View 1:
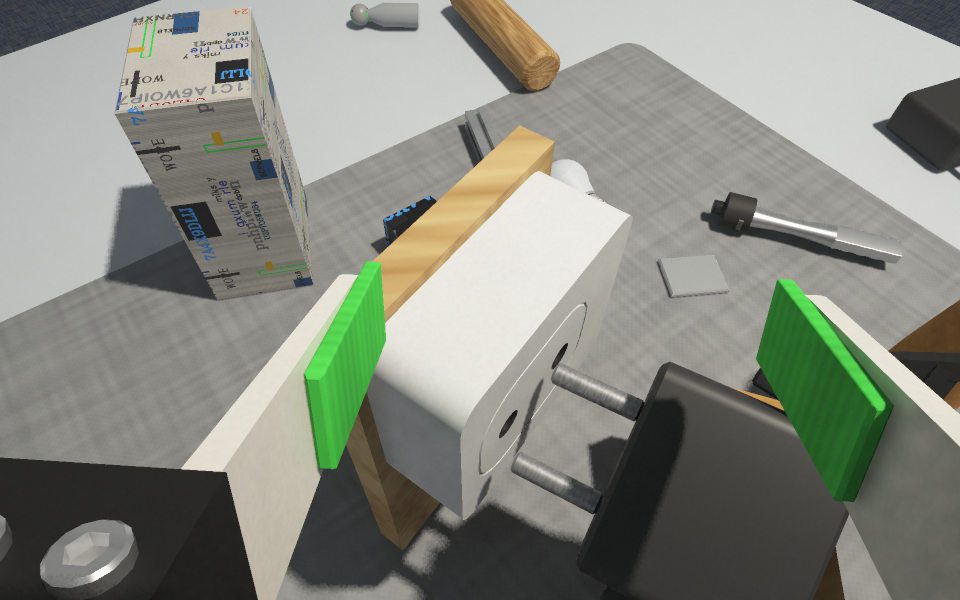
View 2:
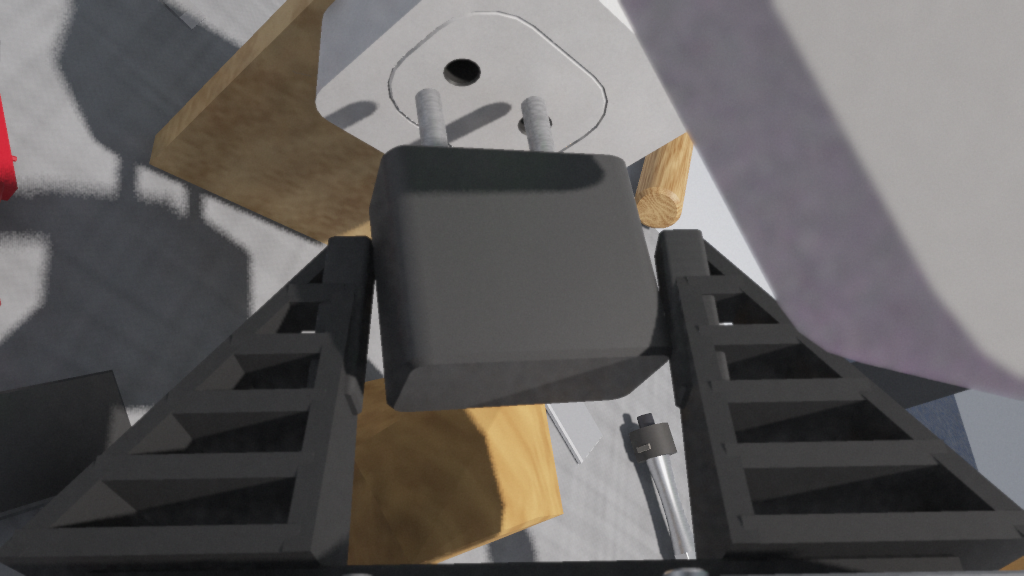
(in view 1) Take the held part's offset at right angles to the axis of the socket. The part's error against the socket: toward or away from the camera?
Toward

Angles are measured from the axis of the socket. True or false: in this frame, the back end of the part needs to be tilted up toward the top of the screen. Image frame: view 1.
False

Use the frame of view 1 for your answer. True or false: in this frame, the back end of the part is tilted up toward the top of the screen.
True

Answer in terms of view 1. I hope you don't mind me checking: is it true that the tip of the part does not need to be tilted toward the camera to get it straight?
Yes

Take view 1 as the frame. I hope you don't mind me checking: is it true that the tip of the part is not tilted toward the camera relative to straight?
No

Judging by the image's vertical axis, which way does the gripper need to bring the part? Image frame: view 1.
Up

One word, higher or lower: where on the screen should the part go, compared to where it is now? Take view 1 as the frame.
higher
